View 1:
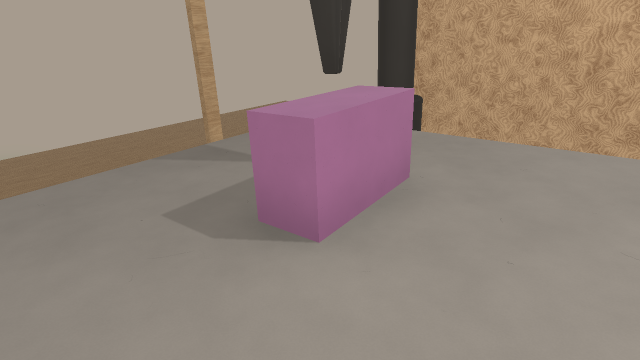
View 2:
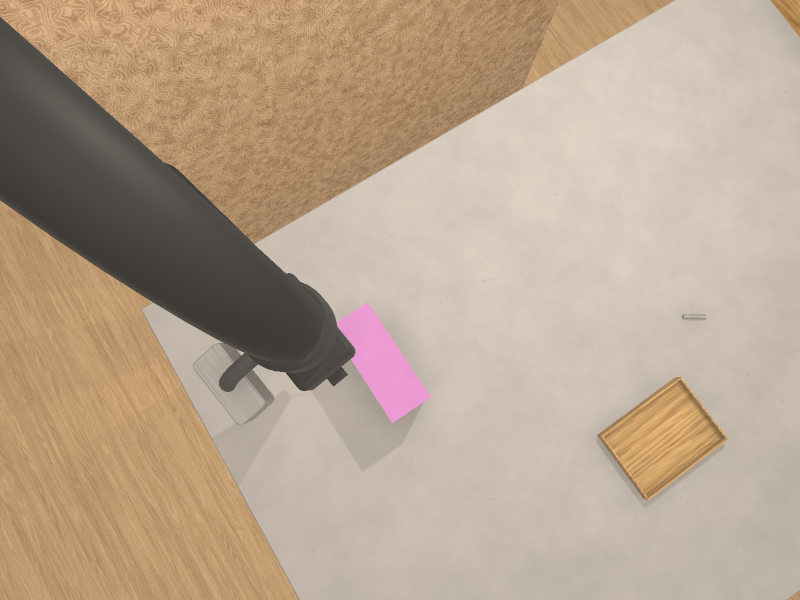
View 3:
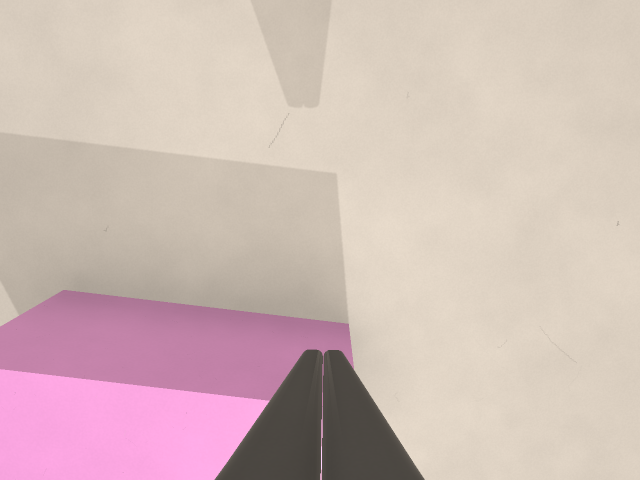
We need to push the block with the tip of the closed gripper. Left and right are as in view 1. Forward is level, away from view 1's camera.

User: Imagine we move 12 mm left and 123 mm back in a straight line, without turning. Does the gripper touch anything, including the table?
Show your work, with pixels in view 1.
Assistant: Path of the gripper's tip: [332, 73] to [318, 94]
Height above the table: 87 mm to 87 mm
Nothing is in the way.
Answer: No.
